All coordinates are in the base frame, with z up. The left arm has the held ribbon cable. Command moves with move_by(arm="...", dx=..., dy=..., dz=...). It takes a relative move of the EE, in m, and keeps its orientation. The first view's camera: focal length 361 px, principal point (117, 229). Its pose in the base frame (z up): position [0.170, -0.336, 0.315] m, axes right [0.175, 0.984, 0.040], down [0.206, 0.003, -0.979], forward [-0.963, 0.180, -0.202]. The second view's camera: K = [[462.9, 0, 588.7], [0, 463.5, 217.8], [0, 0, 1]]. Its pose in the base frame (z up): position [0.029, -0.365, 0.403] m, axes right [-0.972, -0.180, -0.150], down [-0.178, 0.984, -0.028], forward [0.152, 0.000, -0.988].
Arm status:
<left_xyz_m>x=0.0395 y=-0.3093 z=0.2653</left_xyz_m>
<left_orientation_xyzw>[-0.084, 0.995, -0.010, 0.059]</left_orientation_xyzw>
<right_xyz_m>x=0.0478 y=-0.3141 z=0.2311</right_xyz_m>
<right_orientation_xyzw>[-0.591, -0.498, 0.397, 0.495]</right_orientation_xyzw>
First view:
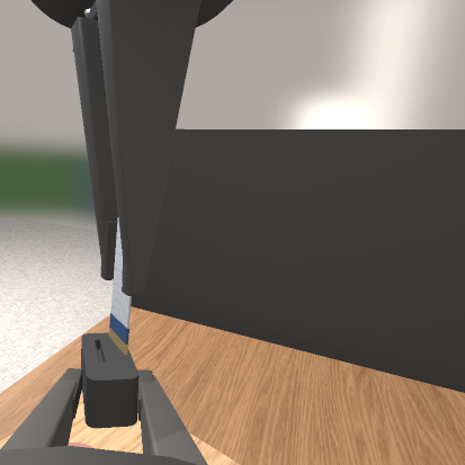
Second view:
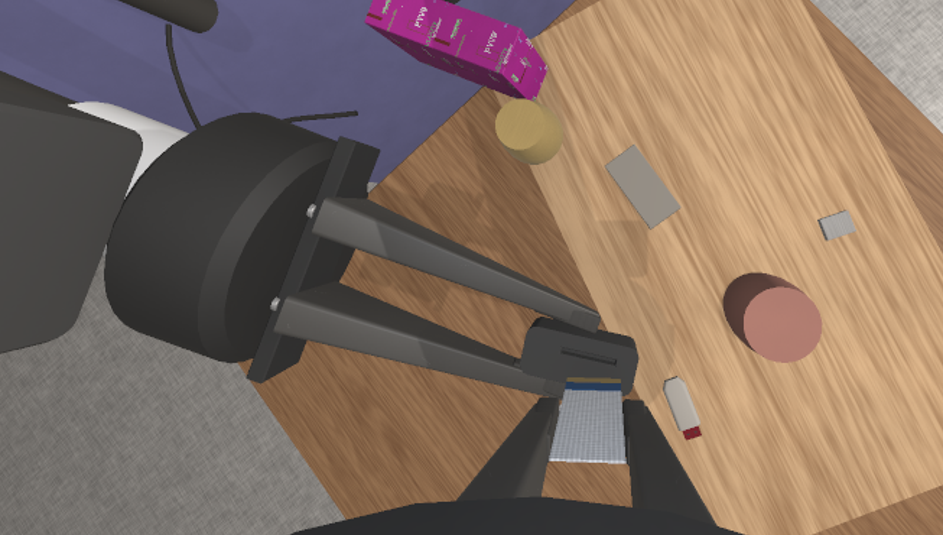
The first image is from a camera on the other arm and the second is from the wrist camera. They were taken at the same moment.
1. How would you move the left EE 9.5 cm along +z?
move_by(arm="left", dx=0.0000, dy=0.0000, dz=0.0950)
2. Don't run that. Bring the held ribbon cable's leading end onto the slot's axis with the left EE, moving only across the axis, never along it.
move_by(arm="left", dx=0.0033, dy=-0.0074, dz=0.0005)
